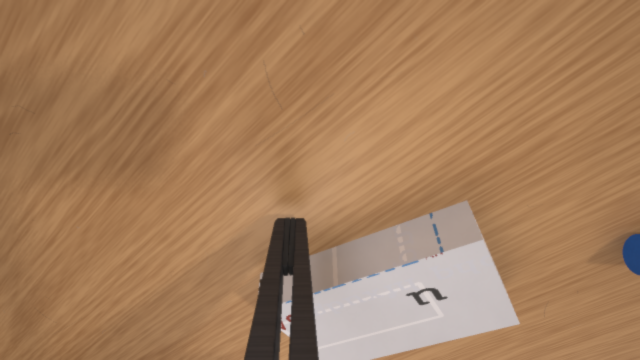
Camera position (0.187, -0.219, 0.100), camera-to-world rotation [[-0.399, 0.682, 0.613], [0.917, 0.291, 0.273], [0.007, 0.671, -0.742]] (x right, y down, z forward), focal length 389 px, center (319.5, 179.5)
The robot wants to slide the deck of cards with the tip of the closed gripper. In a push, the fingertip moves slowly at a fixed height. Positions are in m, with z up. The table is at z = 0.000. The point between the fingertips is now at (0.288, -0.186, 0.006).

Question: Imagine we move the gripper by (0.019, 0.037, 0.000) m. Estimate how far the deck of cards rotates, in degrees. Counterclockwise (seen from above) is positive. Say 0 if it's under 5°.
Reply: 0
